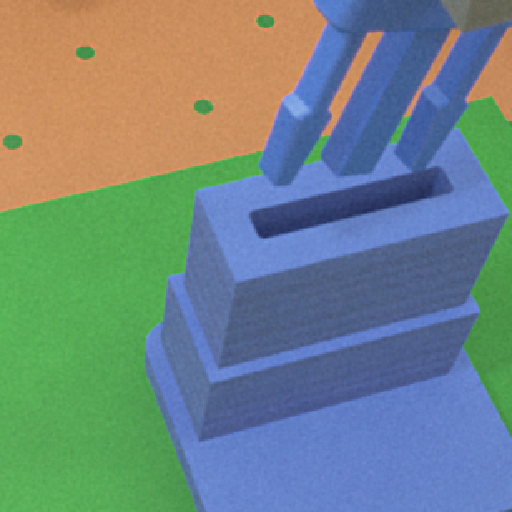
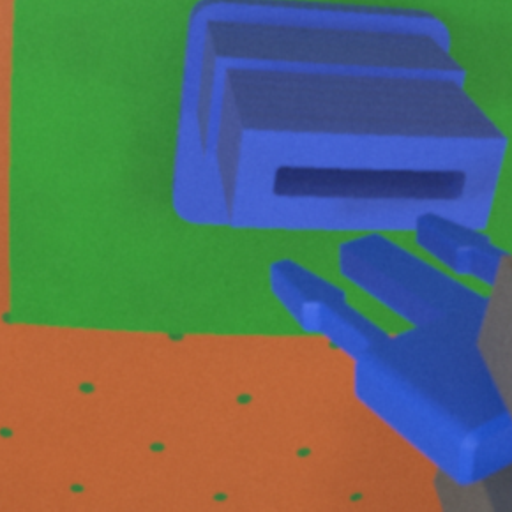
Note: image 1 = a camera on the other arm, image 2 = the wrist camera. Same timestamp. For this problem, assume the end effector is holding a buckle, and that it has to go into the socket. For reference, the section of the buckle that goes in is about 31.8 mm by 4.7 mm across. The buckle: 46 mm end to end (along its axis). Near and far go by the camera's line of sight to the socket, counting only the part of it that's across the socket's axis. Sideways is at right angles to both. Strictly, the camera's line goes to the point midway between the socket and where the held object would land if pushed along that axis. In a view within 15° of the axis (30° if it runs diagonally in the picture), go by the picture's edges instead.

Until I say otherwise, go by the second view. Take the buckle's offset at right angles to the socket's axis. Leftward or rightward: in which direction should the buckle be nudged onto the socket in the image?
Rightward
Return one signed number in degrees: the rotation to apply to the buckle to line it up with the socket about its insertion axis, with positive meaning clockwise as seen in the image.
8
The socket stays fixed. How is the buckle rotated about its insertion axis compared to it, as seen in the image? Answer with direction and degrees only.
counterclockwise 8 degrees
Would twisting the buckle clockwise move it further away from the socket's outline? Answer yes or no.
No
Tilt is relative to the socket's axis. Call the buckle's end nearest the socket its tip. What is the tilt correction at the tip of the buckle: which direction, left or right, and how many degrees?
Right, 21°
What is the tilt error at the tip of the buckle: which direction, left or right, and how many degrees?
Left, 21°
